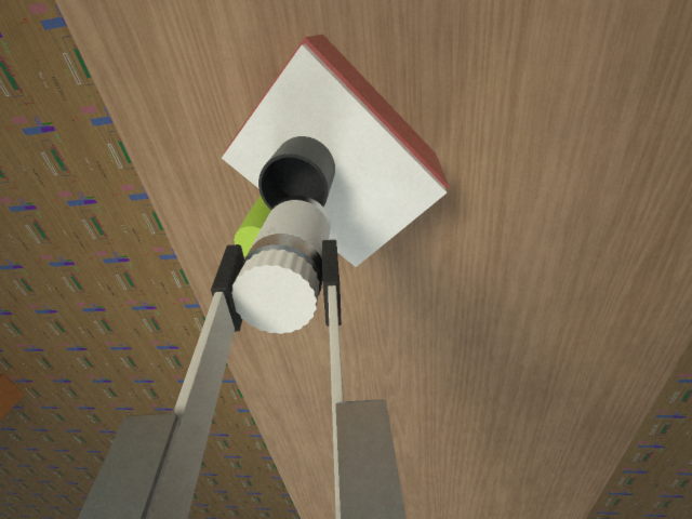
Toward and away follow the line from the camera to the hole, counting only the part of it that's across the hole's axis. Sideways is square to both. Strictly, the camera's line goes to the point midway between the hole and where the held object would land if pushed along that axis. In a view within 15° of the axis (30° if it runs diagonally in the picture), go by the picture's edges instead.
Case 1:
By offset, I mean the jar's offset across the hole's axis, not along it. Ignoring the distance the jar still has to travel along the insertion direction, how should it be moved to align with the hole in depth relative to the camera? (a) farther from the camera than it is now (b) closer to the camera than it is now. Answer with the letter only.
b
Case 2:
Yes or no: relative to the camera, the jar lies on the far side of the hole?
Yes
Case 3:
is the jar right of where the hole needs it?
yes
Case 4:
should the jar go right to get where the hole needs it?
no
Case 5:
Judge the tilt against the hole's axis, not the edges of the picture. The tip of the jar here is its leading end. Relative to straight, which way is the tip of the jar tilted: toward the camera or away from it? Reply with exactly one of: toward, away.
away
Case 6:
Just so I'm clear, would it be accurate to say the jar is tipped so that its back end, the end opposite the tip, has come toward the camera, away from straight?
Yes
